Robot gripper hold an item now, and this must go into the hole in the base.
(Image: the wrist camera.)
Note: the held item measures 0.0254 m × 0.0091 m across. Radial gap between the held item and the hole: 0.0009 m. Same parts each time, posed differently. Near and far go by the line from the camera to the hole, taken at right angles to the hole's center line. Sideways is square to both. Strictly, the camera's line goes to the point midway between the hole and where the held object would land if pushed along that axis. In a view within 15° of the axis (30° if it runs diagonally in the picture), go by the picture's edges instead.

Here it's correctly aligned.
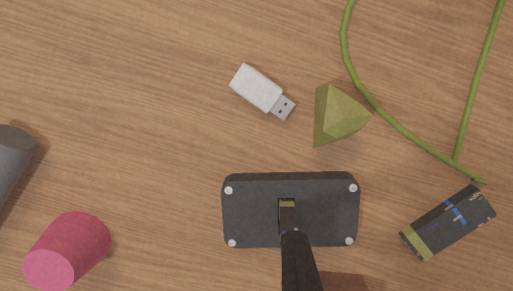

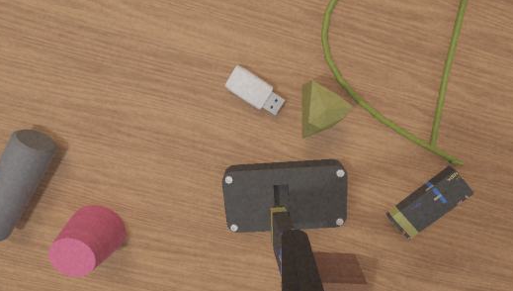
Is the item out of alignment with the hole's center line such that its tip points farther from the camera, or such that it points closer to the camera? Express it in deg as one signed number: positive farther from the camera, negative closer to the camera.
5
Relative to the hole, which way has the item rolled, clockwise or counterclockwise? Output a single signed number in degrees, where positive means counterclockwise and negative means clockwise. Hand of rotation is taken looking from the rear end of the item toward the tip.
-2
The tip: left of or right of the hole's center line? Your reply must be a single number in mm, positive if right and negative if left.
-4.3
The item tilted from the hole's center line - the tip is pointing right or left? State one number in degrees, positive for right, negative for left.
-8
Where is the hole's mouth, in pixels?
[281, 201]
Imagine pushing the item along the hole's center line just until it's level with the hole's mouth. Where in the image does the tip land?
[276, 206]

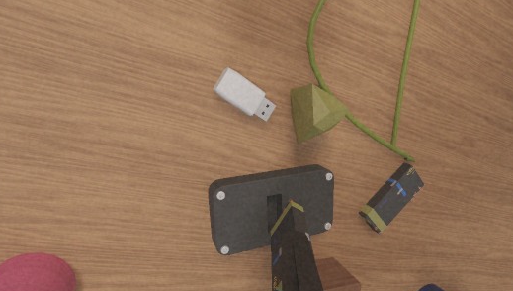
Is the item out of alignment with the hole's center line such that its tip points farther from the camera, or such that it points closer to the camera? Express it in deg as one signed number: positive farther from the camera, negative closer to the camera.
12
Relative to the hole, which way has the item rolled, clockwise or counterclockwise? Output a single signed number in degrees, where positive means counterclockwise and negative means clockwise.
-31
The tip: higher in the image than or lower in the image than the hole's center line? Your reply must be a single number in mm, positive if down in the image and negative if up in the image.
-3.7
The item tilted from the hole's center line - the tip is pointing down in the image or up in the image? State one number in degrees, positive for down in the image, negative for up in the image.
-19
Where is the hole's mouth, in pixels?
[274, 213]
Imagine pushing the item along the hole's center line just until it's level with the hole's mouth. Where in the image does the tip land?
[279, 209]

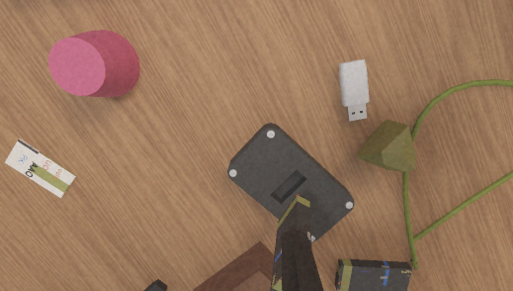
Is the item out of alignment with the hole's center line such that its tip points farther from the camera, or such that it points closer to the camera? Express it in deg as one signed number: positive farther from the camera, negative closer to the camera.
-4
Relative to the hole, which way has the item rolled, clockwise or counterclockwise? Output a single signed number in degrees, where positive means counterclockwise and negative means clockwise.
15
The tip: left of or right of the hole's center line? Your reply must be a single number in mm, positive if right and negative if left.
0.7
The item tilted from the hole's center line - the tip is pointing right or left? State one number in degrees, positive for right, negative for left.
7
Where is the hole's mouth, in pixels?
[288, 187]
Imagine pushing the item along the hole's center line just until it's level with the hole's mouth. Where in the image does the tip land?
[290, 193]

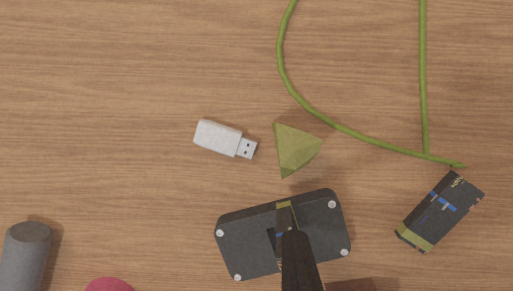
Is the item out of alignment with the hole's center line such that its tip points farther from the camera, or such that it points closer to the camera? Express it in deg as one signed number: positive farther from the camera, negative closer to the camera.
0
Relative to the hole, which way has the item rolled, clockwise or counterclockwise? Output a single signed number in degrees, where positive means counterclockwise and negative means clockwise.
1
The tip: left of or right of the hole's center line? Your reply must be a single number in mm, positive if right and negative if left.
7.6
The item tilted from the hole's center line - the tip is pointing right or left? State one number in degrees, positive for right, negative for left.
1
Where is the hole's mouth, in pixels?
[279, 243]
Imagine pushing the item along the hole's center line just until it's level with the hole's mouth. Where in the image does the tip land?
[288, 212]

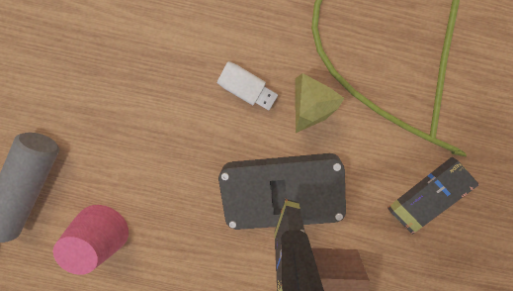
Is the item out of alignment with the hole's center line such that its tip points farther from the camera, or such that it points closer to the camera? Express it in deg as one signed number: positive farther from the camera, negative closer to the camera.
0
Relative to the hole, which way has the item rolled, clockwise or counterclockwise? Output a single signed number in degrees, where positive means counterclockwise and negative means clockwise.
-22
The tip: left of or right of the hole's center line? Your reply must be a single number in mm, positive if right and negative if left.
4.7
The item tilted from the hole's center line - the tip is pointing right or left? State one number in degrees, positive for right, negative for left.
-2
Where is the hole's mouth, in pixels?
[279, 197]
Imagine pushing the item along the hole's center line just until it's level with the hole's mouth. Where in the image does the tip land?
[285, 200]

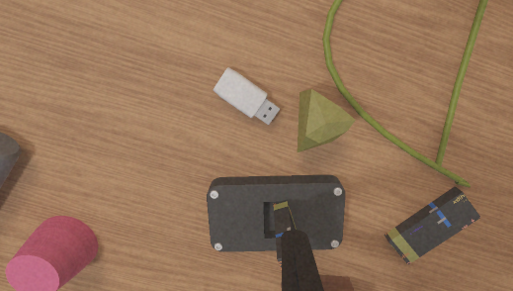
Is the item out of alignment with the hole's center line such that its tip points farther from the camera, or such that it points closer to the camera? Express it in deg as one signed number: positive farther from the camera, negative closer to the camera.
1
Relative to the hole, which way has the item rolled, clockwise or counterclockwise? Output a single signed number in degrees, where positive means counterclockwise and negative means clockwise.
17
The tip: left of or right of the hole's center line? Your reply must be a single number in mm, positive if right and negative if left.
9.1
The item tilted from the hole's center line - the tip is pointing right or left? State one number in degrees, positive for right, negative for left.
0
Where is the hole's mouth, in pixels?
[272, 220]
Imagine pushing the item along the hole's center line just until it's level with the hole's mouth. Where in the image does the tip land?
[285, 217]

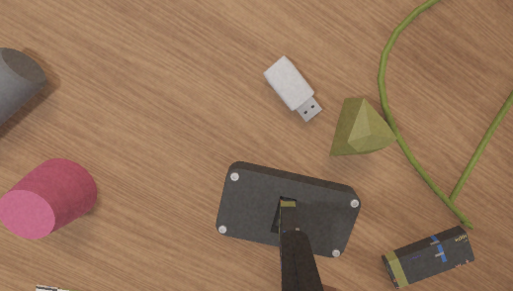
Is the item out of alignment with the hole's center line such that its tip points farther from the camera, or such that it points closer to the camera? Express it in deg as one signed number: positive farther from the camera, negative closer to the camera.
0
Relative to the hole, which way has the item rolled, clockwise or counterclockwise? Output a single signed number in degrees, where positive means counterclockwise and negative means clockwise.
12
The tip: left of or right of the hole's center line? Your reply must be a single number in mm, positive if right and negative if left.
2.0
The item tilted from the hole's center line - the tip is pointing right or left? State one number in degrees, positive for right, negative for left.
0
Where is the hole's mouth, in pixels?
[283, 216]
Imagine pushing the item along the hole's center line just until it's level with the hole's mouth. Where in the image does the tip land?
[286, 216]
